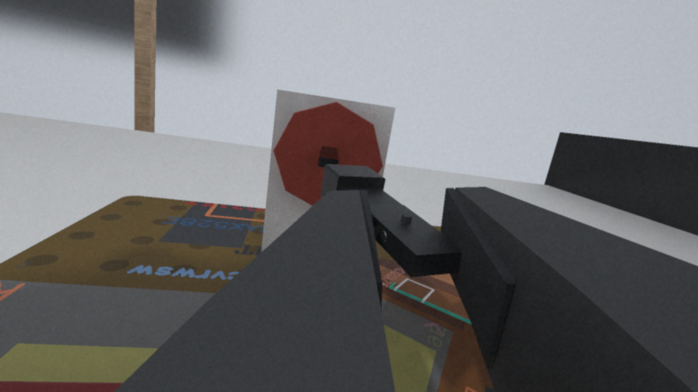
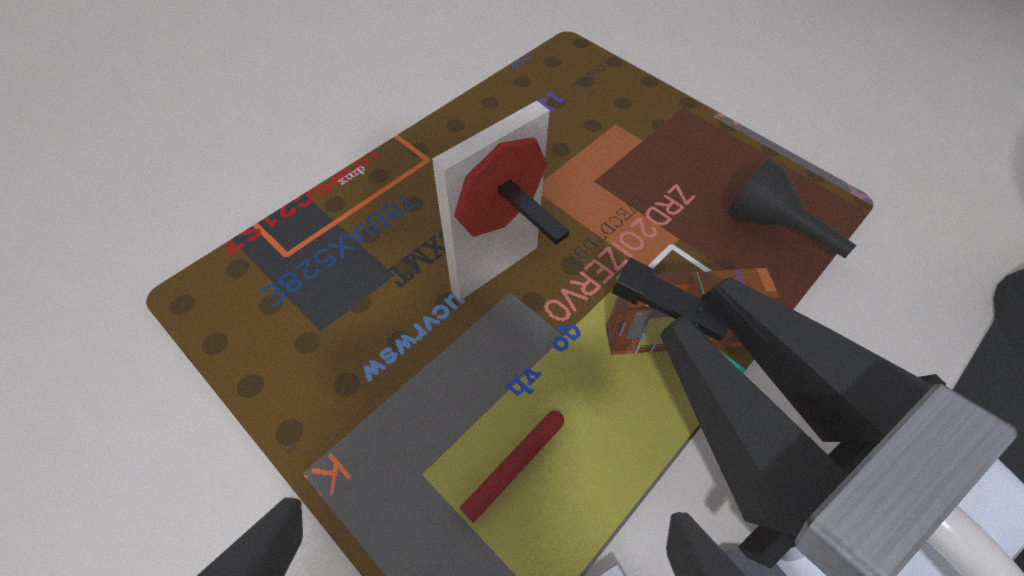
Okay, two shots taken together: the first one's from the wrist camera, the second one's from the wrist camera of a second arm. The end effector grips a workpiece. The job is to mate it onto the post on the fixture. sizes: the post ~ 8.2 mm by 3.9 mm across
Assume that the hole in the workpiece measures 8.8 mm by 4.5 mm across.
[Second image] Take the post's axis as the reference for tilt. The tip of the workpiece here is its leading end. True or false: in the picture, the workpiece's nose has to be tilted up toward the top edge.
True
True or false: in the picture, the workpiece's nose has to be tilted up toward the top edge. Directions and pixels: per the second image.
True
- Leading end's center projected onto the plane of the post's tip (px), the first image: x=341, y=165
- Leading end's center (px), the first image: x=344, y=181
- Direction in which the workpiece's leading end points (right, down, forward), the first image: [-0.36, -0.36, 0.86]
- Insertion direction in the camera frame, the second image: [-0.65, -0.65, 0.40]
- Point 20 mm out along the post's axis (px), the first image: x=327, y=172
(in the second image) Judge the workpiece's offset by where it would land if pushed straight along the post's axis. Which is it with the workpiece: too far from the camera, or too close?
Too far from the camera, 2.9 mm.
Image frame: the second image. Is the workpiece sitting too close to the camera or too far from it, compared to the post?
Too far
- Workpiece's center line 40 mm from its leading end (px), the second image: x=704, y=317
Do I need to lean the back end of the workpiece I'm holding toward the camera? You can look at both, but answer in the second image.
Yes.
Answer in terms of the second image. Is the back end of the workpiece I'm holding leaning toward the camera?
No.
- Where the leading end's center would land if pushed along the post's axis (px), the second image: x=571, y=231
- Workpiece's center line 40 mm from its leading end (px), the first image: x=412, y=240
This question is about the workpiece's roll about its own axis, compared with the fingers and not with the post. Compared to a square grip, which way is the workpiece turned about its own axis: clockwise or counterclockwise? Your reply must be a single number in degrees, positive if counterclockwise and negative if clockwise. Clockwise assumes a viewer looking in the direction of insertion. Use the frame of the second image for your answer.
-11
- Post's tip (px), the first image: x=328, y=163
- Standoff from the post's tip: 3.15 cm
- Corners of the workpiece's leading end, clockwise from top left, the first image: x=324, y=163, x=368, y=166, x=362, y=197, x=319, y=196
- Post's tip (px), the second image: x=562, y=237
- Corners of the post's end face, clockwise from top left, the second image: x=556, y=239, x=569, y=230, x=568, y=236, x=555, y=244
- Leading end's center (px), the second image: x=620, y=274
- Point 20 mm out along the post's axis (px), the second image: x=593, y=265
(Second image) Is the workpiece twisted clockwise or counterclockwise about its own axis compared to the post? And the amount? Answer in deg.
Counterclockwise, 1°
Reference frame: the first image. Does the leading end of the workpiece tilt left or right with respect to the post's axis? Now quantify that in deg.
Left, 20°
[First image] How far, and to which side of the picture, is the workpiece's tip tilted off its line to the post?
20° to the left
